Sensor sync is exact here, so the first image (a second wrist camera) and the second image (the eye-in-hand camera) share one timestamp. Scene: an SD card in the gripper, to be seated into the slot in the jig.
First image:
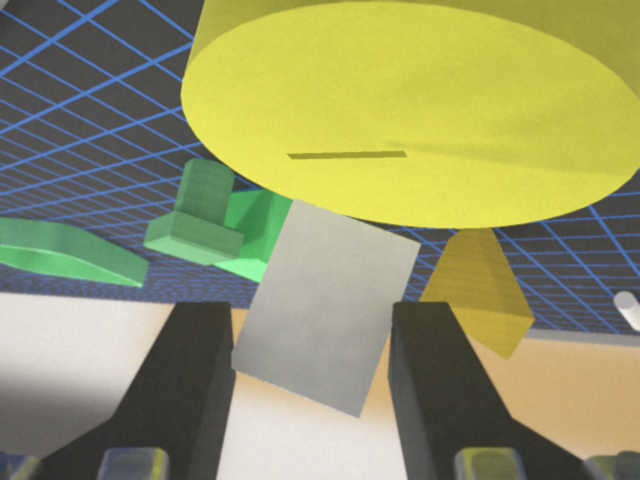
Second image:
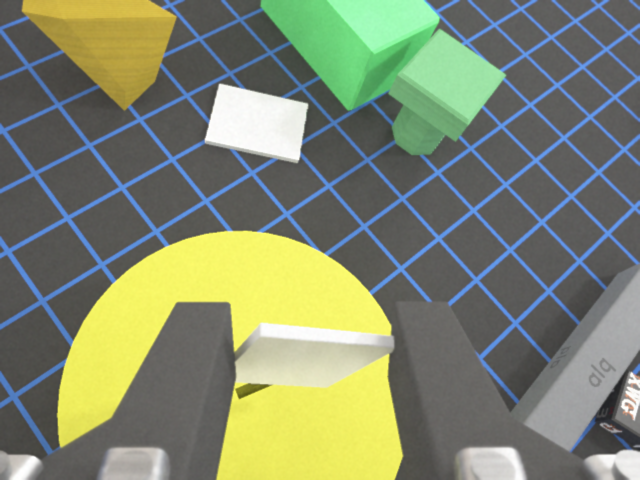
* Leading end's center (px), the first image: [356, 221]
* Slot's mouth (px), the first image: [344, 155]
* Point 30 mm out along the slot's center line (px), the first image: [316, 306]
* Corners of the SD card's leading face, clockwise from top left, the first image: [294, 197], [421, 243], [419, 245], [295, 200]
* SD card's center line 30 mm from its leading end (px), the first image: [296, 381]
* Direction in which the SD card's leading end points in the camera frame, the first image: [0.36, -0.92, 0.18]
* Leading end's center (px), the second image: [273, 379]
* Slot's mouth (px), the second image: [285, 373]
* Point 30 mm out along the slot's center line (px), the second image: [307, 346]
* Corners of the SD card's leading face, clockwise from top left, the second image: [216, 371], [325, 378], [326, 387], [216, 381]
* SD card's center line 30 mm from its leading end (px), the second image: [328, 339]
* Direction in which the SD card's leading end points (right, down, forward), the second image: [-0.36, 0.43, 0.83]
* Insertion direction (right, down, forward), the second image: [-0.18, 0.38, 0.91]
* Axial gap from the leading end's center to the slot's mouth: 1.41 cm
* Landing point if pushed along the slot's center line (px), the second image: [266, 389]
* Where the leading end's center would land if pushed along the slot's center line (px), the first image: [368, 150]
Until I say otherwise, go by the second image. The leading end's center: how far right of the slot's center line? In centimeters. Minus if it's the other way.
-0.44
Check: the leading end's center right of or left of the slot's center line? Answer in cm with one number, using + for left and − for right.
0.44
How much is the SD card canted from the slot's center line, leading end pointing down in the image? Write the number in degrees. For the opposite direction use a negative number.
4
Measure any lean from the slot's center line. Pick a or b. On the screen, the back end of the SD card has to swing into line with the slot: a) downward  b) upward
a
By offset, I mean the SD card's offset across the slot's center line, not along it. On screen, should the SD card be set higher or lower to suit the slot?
higher
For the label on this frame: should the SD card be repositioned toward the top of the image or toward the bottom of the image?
Top
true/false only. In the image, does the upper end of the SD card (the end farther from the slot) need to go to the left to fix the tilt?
true
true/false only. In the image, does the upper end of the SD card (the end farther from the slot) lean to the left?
false
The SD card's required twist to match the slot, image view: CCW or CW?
CCW
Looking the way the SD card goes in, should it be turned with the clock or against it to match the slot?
Against it
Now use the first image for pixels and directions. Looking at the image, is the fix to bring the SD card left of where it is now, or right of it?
The fix is to bring it left.
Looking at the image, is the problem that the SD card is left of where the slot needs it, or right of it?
It's right of it.
